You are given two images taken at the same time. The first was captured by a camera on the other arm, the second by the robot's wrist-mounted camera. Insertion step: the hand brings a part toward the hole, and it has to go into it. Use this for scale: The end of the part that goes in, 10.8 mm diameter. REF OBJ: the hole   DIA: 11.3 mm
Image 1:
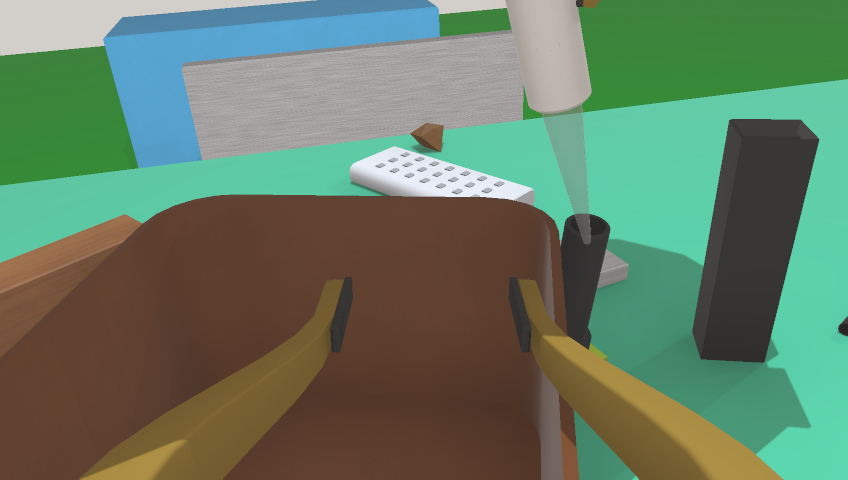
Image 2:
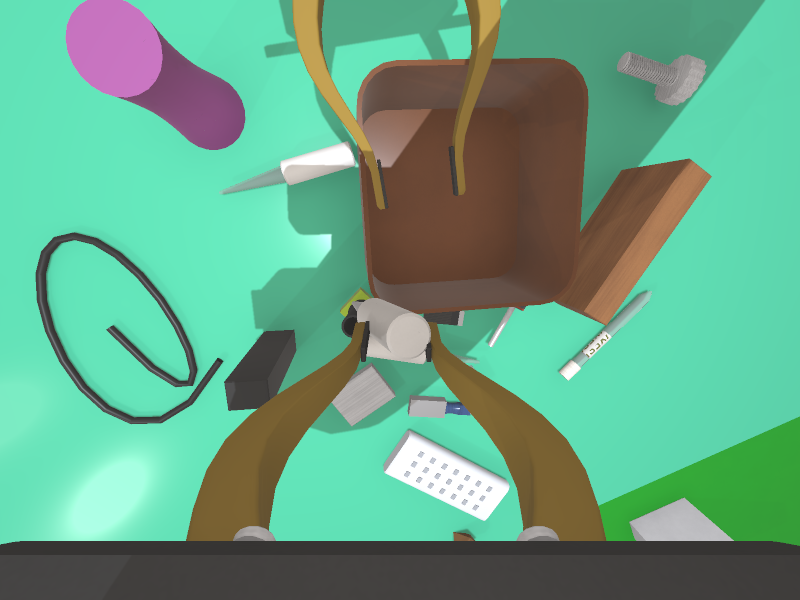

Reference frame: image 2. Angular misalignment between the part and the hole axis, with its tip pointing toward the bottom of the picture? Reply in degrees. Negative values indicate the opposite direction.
1
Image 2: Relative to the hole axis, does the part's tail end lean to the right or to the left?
right
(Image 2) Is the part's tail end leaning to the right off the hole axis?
yes
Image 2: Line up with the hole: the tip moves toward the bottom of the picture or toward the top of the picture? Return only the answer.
down
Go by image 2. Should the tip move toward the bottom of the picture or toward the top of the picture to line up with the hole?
down
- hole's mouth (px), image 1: (587, 224)
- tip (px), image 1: (587, 242)
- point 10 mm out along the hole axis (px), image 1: (593, 197)
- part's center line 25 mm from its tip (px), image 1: (573, 168)
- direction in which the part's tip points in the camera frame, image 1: [0.28, 0.81, 0.52]
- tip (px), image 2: (353, 303)
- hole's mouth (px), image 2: (353, 326)
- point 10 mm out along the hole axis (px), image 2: (351, 330)
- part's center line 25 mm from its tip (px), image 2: (363, 309)
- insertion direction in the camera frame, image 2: [0.00, -0.14, 0.99]
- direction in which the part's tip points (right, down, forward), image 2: [-0.31, -0.12, 0.94]
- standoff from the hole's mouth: 3 mm
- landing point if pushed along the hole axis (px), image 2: (354, 302)
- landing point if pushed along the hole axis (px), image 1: (585, 251)
